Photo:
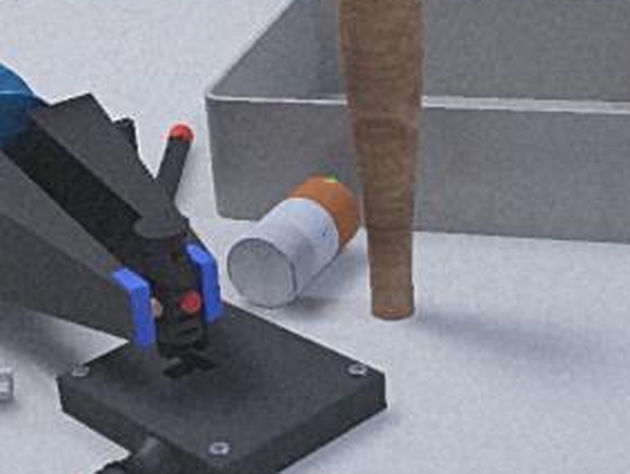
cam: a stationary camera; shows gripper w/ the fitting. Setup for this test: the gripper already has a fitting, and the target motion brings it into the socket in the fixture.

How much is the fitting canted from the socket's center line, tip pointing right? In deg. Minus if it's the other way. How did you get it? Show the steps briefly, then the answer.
Tip at (179, 349)
30 mm back along its center line: (166, 258)
If it were straight, that would be at (167, 257)
The difference has a component of 1.1 px left
At about 3.56 px/mm, that's 1.1 / 3.56 = 0.3 mm
Its rear end leans asin(0.3 / 30) = 1° that way, so its tip points right
Final answer: 1
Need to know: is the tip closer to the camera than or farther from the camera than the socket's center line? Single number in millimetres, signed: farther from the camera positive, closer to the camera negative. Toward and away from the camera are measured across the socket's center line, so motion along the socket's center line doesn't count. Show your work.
Tip at (179, 349), socket at (185, 366)
Gap along the axis ≈ 6.3 mm
Pushed straight in, it lands at (181, 367)
Its miss has a component of 0.8 px closer to the camera
Scale that way ≈ 1.72 px/mm
Offset = 0.8 / 1.72 = 0.5 mm
Final answer: -0.5
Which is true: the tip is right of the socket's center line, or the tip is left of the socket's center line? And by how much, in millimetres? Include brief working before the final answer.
Tip at (179, 349), socket at (185, 366)
Gap along the axis ≈ 6.3 mm
Pushed straight in, it lands at (181, 367)
Its miss has a component of 3.8 px left
Scale that way ≈ 3.4 px/mm
Offset = 3.8 / 3.4 = 1.1 mm
Final answer: left, 1.1 mm
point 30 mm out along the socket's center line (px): (174, 276)
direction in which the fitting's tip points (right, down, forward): [0.10, 0.84, 0.53]
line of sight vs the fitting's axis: 60°
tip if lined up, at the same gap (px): (183, 348)
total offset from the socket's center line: 1.2 mm
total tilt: 1°
